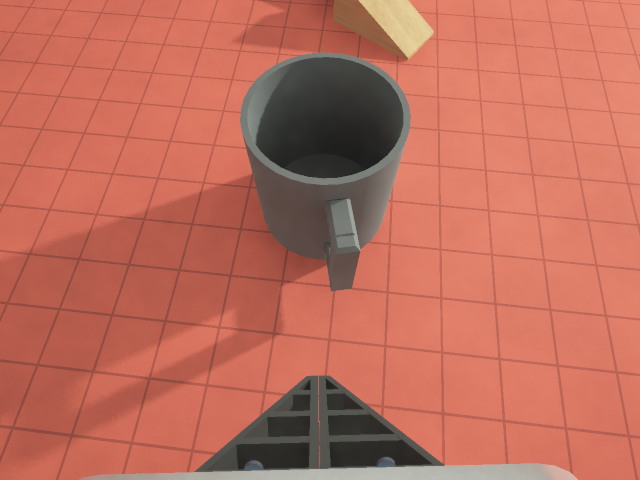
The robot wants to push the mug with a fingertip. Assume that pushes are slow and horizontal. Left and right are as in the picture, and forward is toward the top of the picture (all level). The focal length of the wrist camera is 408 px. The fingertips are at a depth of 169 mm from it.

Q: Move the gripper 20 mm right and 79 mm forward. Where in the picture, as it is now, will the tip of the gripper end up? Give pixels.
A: [357, 213]

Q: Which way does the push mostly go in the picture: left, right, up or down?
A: up

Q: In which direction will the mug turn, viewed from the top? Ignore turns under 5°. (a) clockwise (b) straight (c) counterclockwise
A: c
